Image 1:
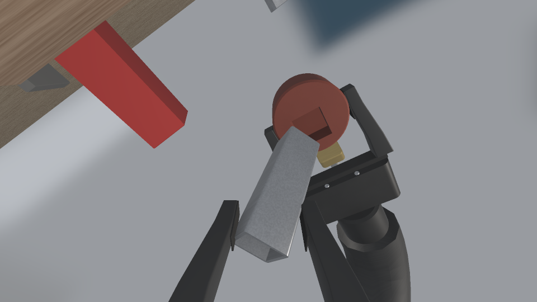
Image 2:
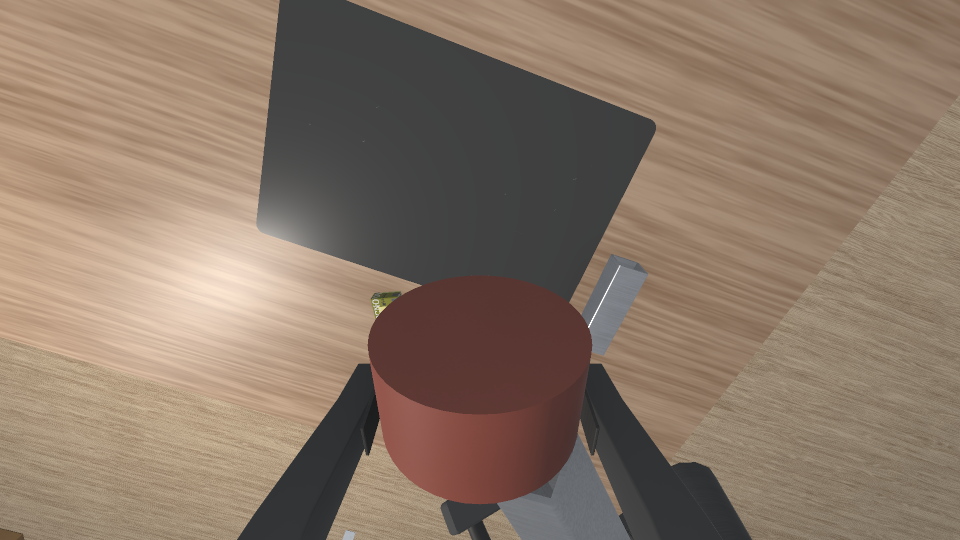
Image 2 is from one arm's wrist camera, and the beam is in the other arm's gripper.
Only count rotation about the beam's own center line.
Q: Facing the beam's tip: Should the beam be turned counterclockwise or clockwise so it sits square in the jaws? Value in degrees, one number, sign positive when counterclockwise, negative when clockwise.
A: -27
